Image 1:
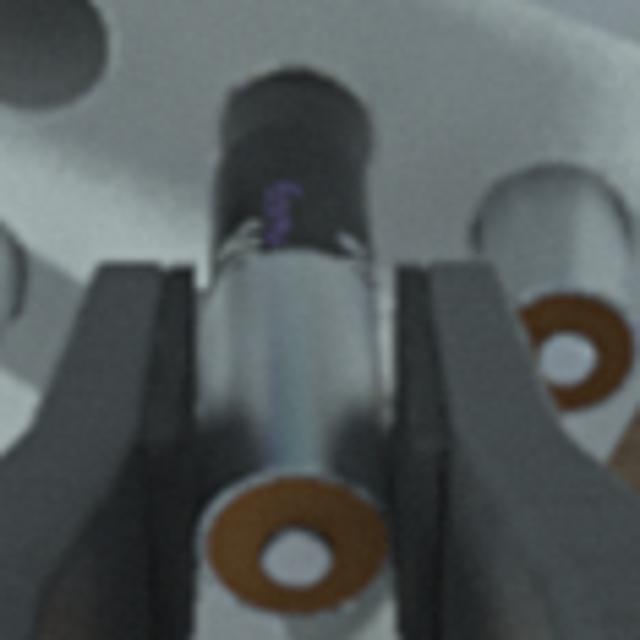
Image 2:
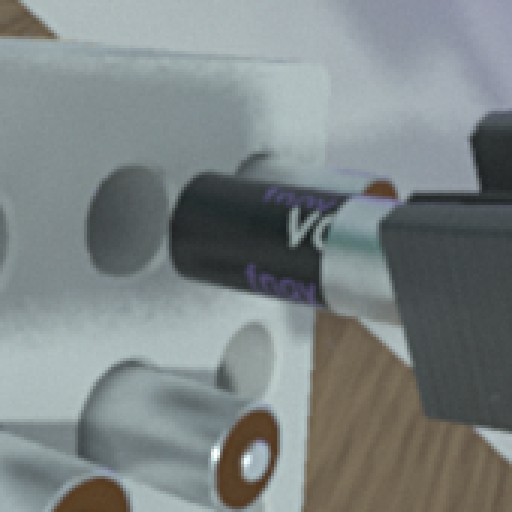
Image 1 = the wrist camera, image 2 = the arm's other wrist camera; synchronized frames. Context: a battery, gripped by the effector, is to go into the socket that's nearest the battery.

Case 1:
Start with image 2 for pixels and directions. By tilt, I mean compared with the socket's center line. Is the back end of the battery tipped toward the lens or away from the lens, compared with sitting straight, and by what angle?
Away from the lens, 4°

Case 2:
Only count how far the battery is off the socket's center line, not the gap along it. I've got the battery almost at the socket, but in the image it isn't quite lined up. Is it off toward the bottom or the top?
top

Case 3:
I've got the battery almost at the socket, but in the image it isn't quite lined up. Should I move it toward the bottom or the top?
bottom
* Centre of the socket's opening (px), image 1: (295, 142)
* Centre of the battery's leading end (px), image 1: (289, 187)
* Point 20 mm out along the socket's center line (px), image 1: (283, 244)
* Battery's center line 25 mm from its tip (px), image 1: (292, 344)
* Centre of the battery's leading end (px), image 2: (200, 225)
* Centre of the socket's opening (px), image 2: (134, 221)
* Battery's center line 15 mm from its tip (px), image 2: (301, 244)
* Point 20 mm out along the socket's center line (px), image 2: (253, 245)
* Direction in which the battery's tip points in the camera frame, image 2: [-0.90, -0.13, 0.41]
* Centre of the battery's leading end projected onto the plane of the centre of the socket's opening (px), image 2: (132, 212)
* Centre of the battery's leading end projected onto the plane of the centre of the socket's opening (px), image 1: (296, 130)
